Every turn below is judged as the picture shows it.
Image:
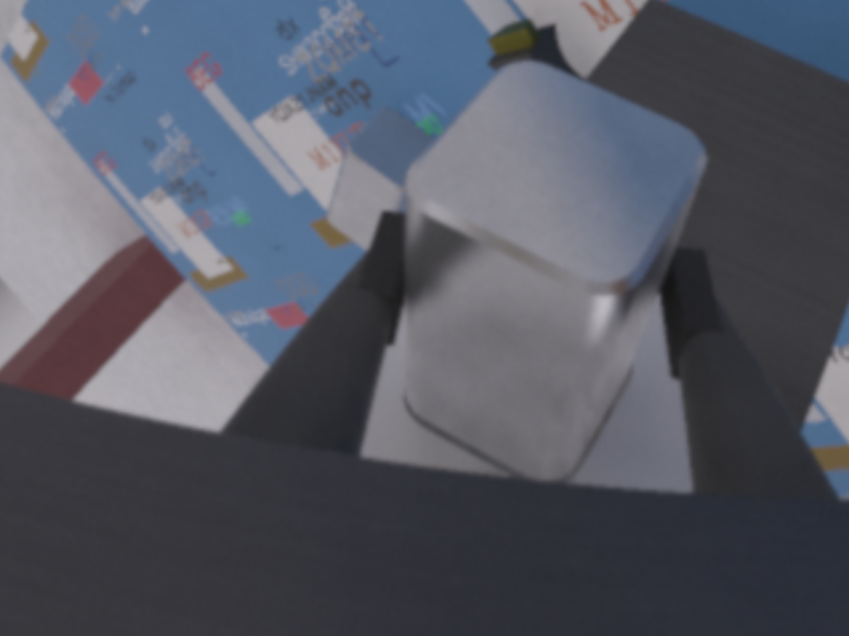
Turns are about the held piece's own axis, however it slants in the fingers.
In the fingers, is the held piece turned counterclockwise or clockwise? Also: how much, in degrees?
clockwise, 24 deg
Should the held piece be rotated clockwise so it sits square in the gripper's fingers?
no
